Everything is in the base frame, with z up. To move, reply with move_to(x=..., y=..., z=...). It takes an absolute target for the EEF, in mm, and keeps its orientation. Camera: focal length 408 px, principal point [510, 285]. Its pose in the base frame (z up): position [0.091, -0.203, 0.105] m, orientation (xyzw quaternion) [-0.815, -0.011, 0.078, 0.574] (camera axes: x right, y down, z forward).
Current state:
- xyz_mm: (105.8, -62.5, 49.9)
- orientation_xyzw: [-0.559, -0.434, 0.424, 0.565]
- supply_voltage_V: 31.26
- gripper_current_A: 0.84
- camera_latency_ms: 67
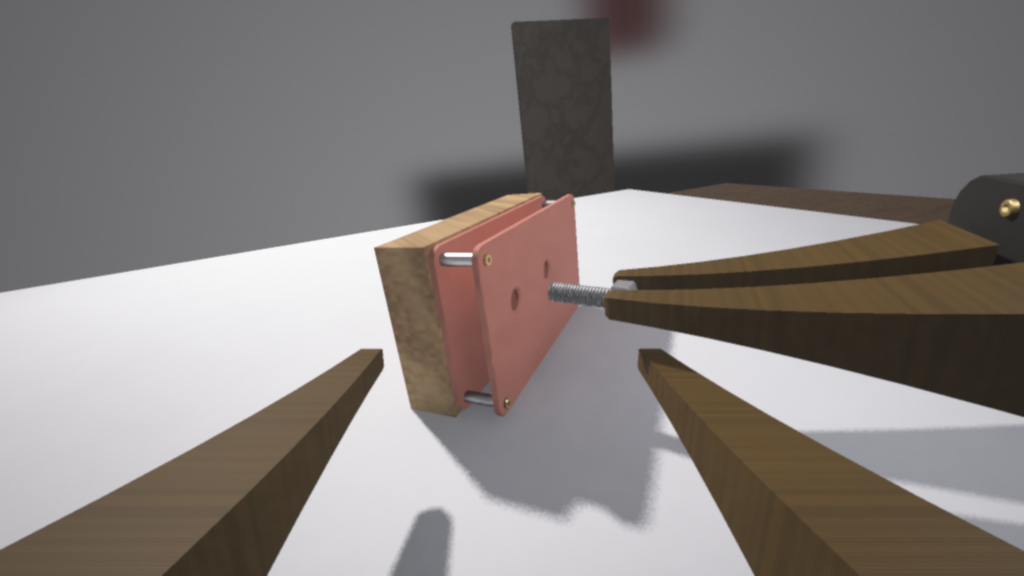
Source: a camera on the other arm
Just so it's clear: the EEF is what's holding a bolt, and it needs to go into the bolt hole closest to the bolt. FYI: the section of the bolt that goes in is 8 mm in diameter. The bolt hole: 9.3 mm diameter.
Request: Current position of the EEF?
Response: (105.8, -62.5, 49.9)
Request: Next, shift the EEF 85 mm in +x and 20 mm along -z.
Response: move_to(x=190.8, y=-62.5, z=29.9)
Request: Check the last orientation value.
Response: [-0.559, -0.434, 0.424, 0.565]
